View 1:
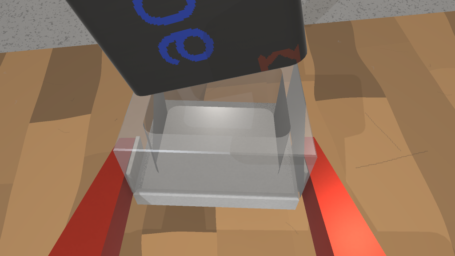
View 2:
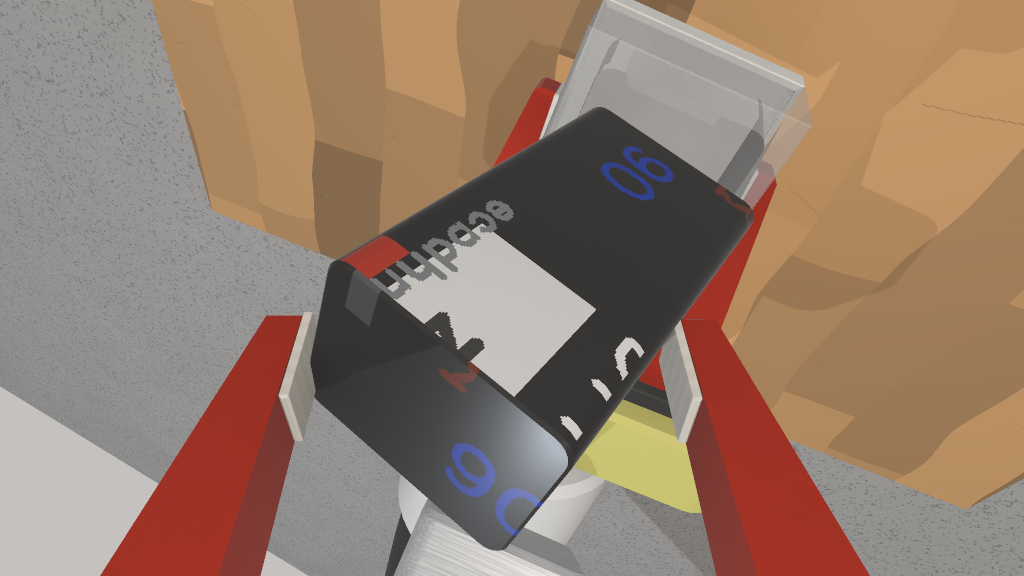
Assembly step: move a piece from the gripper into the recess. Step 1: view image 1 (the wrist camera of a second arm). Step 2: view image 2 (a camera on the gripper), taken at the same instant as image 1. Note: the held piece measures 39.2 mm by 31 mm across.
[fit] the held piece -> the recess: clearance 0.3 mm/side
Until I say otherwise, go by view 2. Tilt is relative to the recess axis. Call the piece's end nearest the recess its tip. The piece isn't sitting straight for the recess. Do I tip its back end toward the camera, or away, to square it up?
Away
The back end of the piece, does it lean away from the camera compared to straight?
No
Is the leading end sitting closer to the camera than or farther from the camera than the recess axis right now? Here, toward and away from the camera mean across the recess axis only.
Farther
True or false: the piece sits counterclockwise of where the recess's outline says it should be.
False.
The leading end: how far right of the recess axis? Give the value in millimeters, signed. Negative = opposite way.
-0.5
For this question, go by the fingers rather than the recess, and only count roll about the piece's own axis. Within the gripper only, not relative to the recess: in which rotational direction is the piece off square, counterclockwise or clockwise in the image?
Clockwise
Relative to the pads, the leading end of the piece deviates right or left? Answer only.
Right
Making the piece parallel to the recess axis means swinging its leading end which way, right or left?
Left
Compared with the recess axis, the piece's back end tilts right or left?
Left
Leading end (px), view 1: (218, 40)
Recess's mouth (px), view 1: (218, 94)
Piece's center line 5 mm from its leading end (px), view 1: (211, 22)
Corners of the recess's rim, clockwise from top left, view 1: (161, 61), (281, 64), (292, 138), (140, 133)
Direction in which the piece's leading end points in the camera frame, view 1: [0.30, 0.61, 0.73]
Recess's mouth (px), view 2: (653, 161)
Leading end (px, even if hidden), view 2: (639, 212)
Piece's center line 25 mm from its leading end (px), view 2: (583, 264)
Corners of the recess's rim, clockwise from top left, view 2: (601, 62), (772, 138), (698, 247), (549, 180)
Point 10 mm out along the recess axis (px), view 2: (648, 182)
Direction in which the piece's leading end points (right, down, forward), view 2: [0.54, -0.47, 0.69]
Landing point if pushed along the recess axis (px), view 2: (649, 169)
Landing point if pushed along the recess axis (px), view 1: (218, 100)
